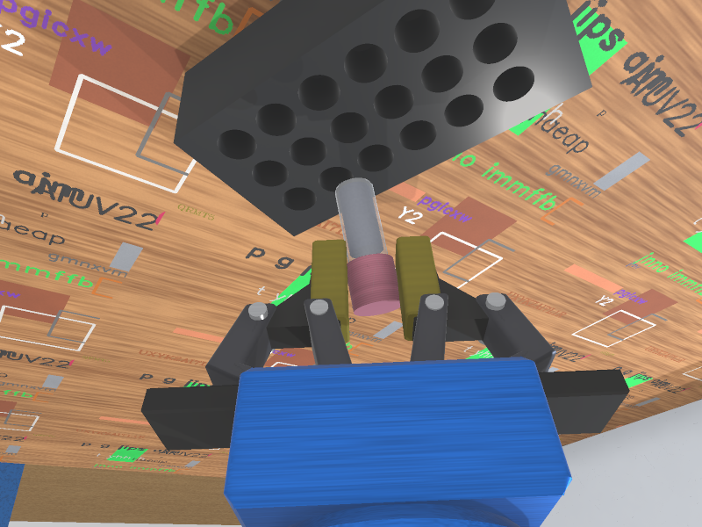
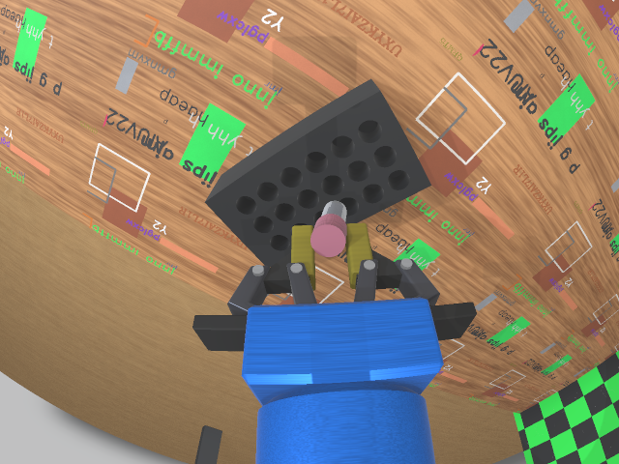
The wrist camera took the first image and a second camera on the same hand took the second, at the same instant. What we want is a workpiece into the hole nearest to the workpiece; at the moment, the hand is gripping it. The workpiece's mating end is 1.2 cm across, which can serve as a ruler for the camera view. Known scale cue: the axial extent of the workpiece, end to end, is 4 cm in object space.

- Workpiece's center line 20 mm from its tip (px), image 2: (332, 224)
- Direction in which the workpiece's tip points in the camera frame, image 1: [-0.18, -0.92, 0.35]
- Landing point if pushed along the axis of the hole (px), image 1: (346, 127)
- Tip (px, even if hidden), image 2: (335, 211)
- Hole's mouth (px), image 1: (349, 128)
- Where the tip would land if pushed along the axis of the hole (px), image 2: (334, 186)
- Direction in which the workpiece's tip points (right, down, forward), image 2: [0.13, -0.39, 0.91]

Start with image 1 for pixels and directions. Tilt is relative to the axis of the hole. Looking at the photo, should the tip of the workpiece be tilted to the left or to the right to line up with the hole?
To the right.

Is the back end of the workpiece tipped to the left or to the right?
right
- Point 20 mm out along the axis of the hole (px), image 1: (354, 169)
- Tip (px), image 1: (353, 187)
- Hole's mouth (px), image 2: (332, 185)

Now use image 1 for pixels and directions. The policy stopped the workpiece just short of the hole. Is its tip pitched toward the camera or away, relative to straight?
Its tip is pitched toward the camera.

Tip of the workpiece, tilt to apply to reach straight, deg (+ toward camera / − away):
-15°

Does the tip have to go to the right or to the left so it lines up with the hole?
Right
